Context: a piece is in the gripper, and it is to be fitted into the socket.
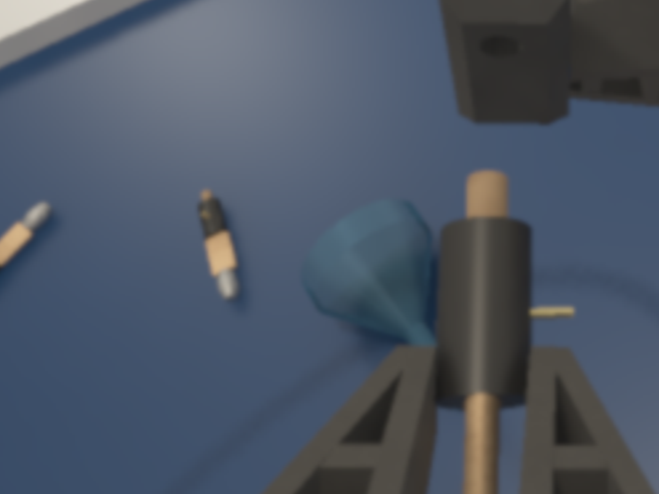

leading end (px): [487, 177]
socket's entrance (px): [499, 46]
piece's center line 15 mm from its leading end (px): [484, 348]
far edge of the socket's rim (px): [499, 57]
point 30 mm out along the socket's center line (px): [479, 364]
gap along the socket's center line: 13.3 mm
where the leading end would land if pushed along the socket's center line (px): [496, 51]

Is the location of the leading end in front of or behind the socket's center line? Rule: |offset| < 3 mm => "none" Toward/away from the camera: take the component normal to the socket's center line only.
none

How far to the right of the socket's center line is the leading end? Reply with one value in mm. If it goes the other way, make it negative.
-0.3

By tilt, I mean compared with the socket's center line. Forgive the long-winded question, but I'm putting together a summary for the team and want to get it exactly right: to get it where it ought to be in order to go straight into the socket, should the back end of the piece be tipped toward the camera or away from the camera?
Toward

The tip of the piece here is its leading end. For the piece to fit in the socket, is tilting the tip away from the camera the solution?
Yes

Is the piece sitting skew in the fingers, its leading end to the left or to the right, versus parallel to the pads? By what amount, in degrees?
2° left
